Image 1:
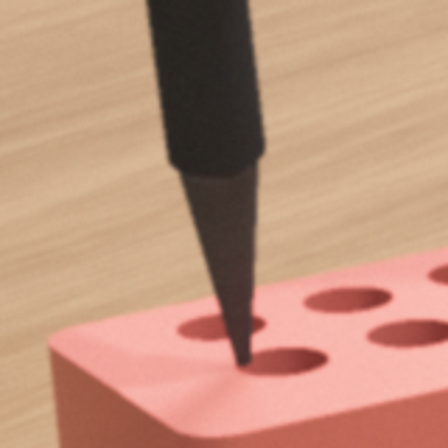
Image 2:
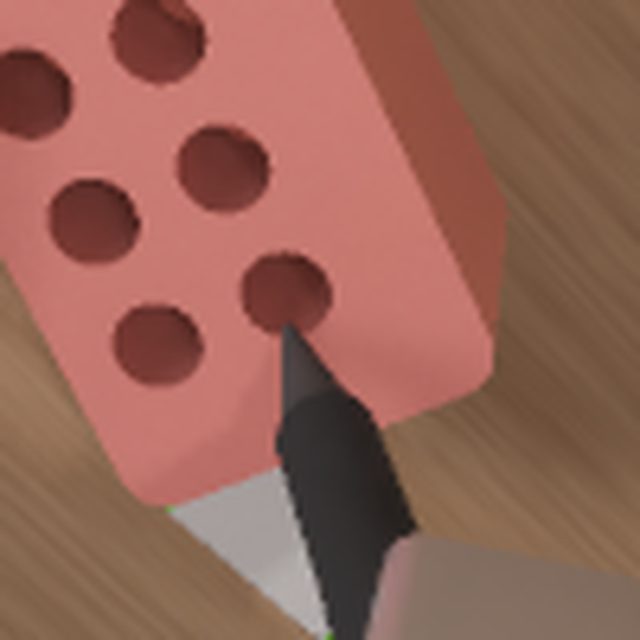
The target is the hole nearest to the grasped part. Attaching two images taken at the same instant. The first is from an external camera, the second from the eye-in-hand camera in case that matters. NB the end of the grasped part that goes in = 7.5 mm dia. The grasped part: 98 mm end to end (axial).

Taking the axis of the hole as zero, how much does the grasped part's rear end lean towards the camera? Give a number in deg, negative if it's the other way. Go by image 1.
15
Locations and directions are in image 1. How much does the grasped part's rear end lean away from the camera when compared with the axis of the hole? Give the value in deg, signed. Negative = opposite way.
-15
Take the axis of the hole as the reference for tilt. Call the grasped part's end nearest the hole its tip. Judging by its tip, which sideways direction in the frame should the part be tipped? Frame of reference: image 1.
Left
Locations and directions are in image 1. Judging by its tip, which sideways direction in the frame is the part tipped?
Right
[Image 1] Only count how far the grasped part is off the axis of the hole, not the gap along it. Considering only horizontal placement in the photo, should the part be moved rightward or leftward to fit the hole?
It should be moved rightward.
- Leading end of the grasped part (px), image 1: (243,362)
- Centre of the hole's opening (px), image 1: (281,361)
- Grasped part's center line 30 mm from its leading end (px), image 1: (208,88)
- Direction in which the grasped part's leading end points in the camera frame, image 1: [0.23, 0.83, 0.51]
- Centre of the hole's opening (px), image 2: (285,294)
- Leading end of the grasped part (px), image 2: (289,330)
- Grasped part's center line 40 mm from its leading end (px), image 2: (359,530)
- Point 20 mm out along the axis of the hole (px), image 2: (258,378)
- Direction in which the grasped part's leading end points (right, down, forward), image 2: [-0.22, -0.37, 0.90]
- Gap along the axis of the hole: 0.3 mm
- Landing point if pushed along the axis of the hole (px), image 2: (289,329)
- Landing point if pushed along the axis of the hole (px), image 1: (244,365)
